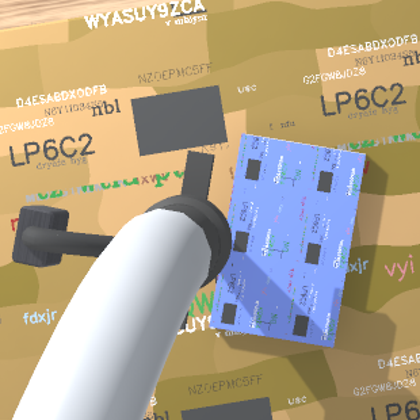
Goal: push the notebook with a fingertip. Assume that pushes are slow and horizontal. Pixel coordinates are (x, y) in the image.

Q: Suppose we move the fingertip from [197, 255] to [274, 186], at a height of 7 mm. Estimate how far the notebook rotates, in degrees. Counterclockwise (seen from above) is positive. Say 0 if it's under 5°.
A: -22
